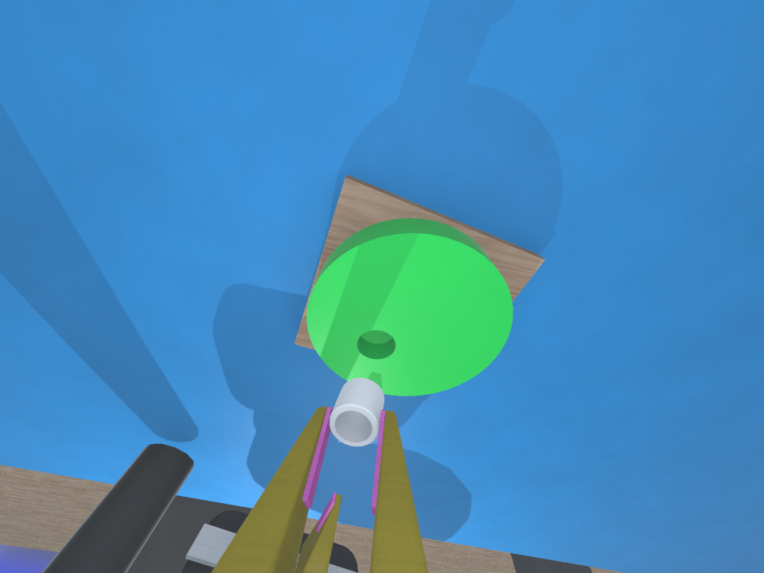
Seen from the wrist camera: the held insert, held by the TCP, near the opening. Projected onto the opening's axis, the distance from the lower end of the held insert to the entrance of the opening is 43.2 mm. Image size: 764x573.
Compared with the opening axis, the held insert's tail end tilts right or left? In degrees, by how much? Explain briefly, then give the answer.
Leading end at [362, 397]
10 mm back along its center line: [357, 413]
If it were straight, that would be at [360, 417]
The difference has a component of 3.0 px left
At about 2.4 px/mm, that's 3.0 / 2.4 = 1.2 mm
Its tail end leans asin(1.2 / 10) = 7° that way, so its leading end points right
Final answer: left, 7 deg
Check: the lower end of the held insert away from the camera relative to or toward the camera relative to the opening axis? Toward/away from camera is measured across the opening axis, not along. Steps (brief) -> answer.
Leading end at [362, 397], opening at [376, 345]
Gap along the axis ≈ 43.2 mm
Pushed straight in, it lands at [368, 333]
Its miss has a component of 10.9 px toward the camera
Scale that way ≈ 1.28 px/mm
Offset = 10.9 / 1.28 = 8.5 mm
Final answer: toward
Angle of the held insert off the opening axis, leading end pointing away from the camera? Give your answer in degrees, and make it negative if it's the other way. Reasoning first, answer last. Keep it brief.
If it were straight, the held insert would be seen about 53° from end-on
It's seen about 39° from end-on
Its tail end leans 53 - 39 = 14° toward the camera, so its leading end points away from the camera
Final answer: +14
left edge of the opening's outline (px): [357, 343]
